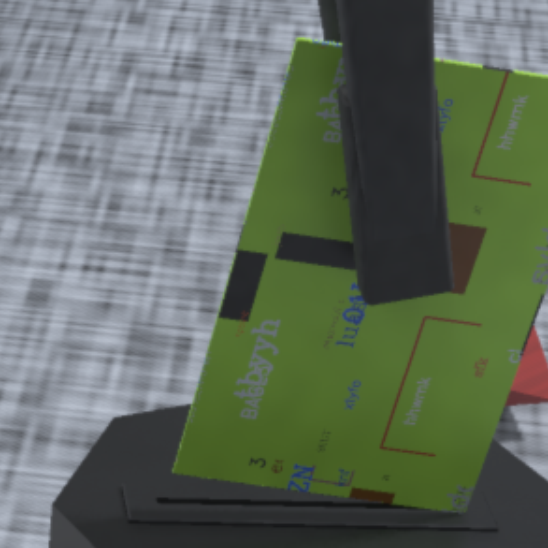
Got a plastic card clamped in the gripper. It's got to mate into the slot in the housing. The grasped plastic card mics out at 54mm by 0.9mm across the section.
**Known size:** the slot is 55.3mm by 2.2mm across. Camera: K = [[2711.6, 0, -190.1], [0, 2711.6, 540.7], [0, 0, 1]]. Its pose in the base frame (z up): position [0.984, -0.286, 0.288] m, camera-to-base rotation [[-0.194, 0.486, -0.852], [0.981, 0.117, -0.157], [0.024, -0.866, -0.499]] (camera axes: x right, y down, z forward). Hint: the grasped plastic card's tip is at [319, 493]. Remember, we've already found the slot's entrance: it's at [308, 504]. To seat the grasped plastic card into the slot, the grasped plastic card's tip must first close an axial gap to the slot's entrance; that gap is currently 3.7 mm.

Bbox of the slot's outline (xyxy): [157, 497, 459, 510]
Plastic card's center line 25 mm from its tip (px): [356, 377]
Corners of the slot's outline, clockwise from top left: [157, 497], [457, 504], [459, 510], [158, 503]
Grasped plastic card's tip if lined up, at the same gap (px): [310, 485]
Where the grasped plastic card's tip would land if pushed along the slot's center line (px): [316, 511]
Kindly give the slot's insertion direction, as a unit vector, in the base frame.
[0.00, 0.00, -1.00]
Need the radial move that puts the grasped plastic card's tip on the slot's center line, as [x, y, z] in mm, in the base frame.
[-2.4, -1.6, 0.0]
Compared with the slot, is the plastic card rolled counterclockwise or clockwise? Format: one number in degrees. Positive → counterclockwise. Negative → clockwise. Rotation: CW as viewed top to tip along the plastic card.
0
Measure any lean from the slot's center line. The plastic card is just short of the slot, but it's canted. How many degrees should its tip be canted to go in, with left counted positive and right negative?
-9°
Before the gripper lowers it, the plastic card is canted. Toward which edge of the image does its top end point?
Right
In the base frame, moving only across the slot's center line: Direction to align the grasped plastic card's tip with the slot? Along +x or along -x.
-x
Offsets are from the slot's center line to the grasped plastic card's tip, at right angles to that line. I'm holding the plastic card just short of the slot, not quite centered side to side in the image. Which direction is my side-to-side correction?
Leftward.
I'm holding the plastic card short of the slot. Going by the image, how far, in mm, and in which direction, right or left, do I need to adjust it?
2 mm, left
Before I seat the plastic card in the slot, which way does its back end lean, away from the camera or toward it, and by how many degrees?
Toward the camera, by 4 degrees.
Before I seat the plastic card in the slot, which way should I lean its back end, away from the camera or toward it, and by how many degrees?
Away from the camera, by 4 degrees.
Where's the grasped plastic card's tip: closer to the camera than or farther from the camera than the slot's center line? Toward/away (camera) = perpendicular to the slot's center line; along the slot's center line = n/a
Closer
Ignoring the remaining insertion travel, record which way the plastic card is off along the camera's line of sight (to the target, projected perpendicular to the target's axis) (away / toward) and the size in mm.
Toward, 2 mm
